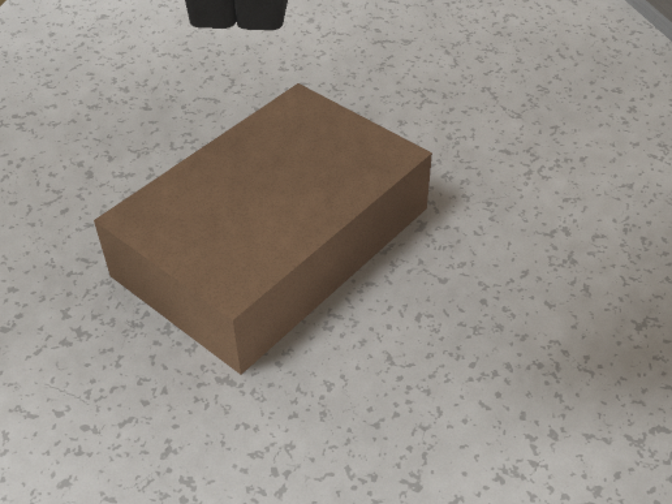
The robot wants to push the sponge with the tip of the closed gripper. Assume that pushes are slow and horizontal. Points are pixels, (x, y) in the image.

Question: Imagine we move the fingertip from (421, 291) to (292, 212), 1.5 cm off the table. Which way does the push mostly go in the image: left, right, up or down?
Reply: left

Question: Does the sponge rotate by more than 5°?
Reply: Yes
